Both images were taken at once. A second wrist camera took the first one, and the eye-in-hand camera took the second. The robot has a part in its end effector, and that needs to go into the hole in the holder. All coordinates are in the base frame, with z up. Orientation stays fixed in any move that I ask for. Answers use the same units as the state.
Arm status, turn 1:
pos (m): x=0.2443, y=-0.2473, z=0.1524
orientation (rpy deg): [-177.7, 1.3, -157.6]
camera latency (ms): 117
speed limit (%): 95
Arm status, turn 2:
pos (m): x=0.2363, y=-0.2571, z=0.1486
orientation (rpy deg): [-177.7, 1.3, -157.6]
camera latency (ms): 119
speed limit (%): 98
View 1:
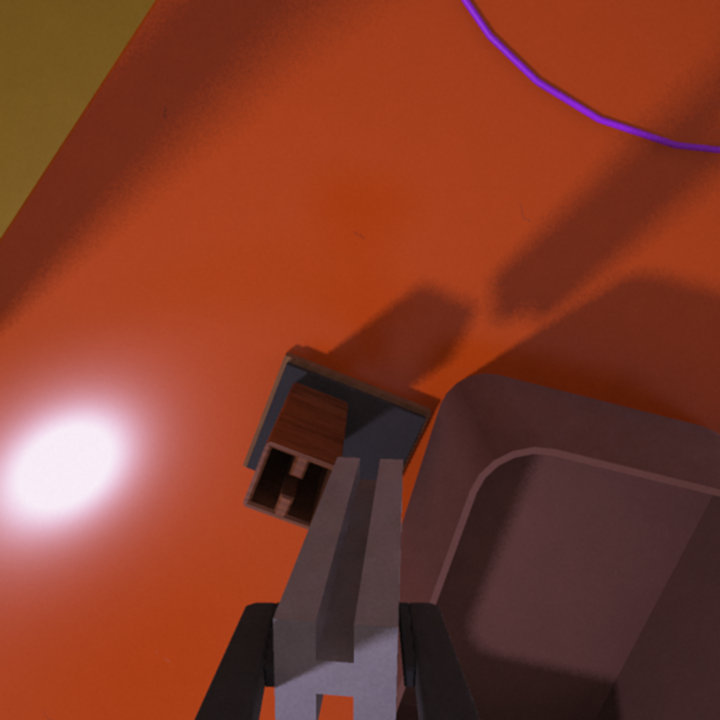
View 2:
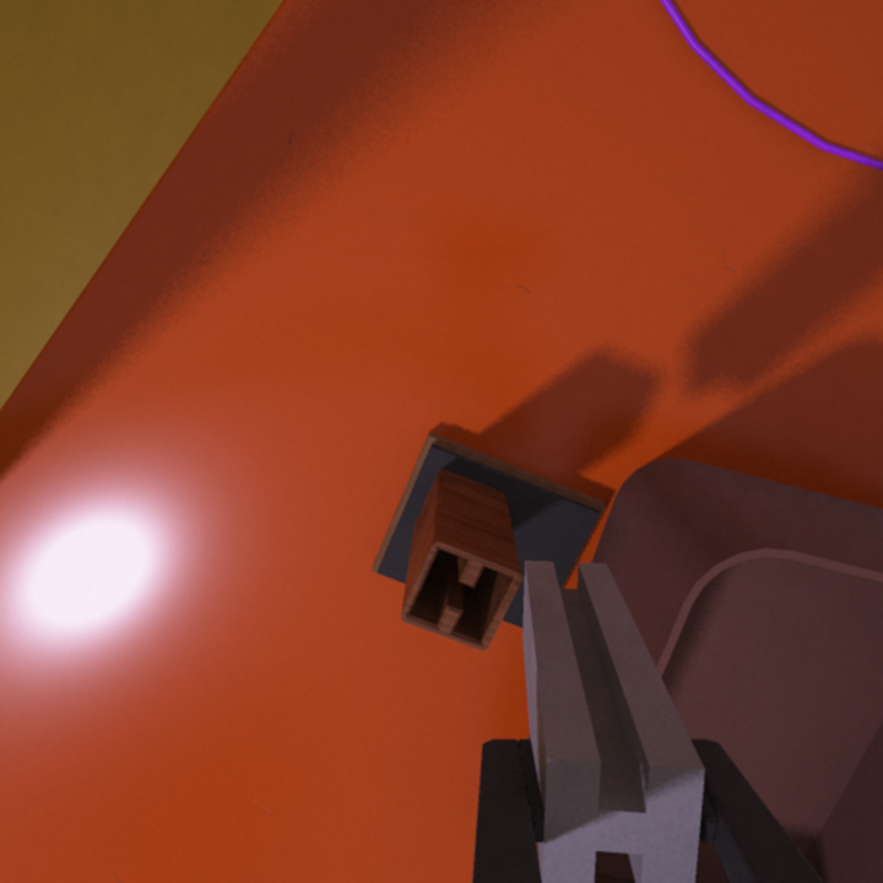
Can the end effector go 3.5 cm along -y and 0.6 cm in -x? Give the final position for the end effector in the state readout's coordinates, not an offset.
x=0.2303, y=-0.2921, z=0.1486
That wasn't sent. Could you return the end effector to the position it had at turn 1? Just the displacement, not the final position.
x=0.0080, y=0.0098, z=0.0038
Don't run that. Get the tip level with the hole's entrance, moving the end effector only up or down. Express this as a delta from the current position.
x=0.0000, y=0.0000, z=-0.0096
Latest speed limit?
98%
